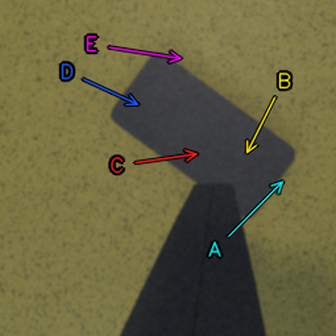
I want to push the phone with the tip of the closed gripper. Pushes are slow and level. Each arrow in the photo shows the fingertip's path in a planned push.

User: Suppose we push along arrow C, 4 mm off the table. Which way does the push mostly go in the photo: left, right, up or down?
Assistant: right

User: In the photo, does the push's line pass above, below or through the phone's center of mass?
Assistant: Below it

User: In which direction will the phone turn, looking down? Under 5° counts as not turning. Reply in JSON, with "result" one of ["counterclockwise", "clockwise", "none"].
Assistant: {"result": "counterclockwise"}
